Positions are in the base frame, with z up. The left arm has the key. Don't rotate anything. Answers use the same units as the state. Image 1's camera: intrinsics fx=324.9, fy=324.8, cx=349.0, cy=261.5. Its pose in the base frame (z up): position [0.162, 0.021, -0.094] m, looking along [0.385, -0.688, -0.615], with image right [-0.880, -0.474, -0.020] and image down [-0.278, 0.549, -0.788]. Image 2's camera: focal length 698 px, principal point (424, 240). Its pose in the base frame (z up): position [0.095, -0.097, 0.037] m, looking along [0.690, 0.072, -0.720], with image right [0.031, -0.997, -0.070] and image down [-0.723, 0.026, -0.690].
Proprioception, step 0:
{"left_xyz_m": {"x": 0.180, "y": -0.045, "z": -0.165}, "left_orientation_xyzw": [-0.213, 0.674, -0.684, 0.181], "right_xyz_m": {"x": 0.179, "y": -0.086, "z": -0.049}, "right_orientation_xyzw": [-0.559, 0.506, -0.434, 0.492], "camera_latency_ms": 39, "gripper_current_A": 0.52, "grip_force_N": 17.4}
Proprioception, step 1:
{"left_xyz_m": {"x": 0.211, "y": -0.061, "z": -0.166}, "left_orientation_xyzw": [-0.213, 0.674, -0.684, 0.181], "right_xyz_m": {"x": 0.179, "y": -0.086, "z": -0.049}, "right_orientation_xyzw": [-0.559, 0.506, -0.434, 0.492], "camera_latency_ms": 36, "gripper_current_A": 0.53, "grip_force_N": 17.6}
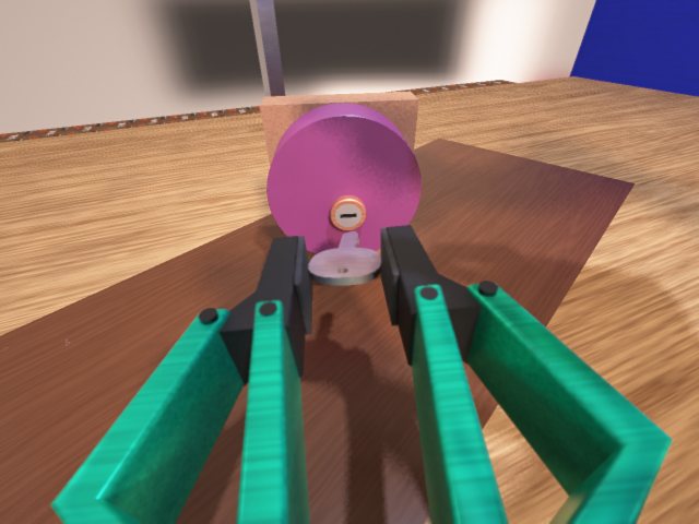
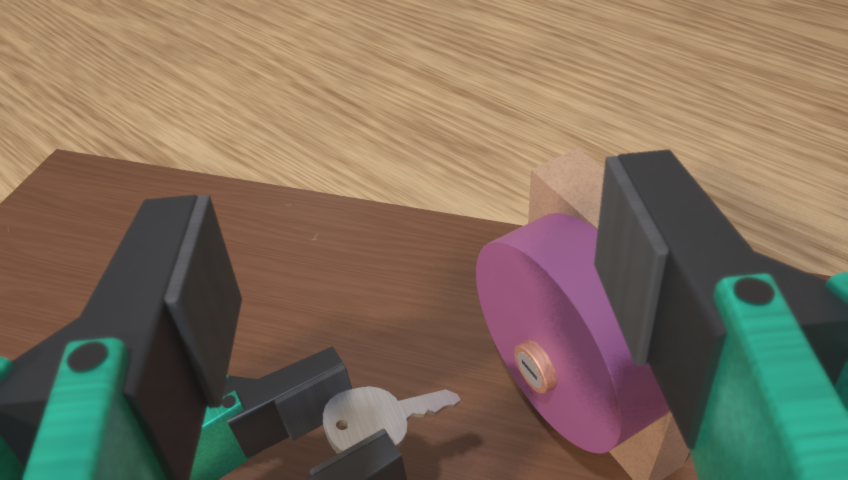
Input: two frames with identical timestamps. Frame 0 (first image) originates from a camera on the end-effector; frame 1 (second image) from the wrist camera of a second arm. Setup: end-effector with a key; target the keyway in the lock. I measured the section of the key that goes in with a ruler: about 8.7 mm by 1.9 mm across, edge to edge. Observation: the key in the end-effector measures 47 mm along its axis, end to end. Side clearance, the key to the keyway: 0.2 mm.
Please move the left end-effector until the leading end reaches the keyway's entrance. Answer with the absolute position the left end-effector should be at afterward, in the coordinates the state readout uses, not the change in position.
{"x": 0.228, "y": -0.087, "z": -0.174}
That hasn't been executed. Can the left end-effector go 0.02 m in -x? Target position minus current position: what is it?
{"x": -0.020, "y": 0.000, "z": 0.000}
